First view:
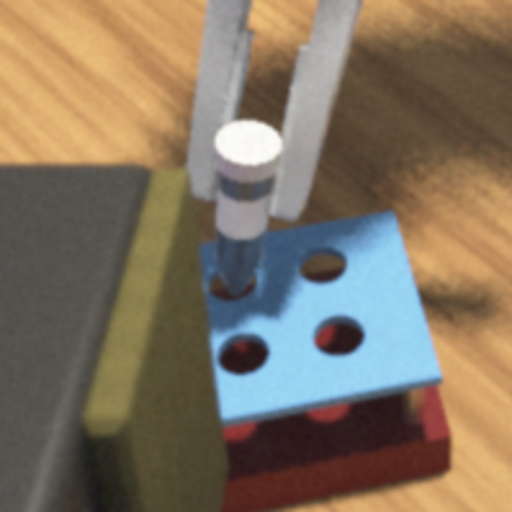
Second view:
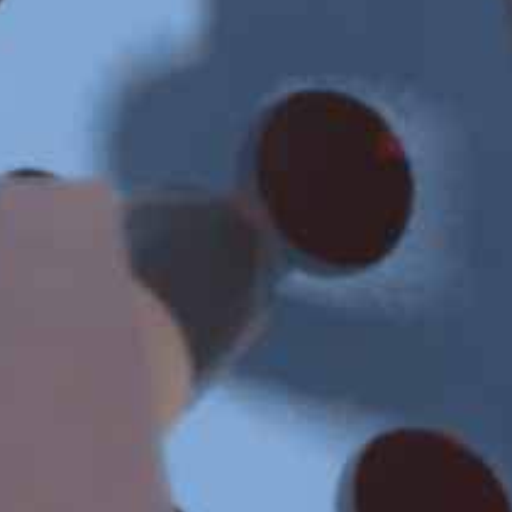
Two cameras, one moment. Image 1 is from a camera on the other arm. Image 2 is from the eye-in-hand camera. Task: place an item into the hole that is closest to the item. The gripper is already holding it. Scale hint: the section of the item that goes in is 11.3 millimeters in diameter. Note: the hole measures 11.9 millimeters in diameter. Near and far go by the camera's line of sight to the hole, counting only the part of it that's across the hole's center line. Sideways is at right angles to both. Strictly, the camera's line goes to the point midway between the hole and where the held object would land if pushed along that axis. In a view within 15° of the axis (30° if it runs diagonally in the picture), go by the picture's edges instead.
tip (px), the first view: [235, 291]
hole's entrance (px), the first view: [231, 281]
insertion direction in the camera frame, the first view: [0.00, 0.79, 0.62]
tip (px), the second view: [248, 212]
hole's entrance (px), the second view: [323, 184]
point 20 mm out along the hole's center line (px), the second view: [171, 259]
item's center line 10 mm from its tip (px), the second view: [184, 273]
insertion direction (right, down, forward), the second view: [0.53, -0.23, 0.82]
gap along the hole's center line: 1.6 mm
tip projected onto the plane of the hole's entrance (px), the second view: [260, 206]
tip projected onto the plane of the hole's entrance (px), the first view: [236, 295]

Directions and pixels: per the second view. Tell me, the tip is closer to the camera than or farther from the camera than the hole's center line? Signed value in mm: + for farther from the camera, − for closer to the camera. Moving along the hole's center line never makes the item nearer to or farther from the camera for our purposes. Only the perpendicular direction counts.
4.6

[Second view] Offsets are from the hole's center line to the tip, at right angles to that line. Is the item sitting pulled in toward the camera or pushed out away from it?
Pushed out away from the camera, 4.6 mm.

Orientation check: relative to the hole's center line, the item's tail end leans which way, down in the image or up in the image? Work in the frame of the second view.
down

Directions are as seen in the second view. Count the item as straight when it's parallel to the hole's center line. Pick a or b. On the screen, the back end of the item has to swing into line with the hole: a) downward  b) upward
b
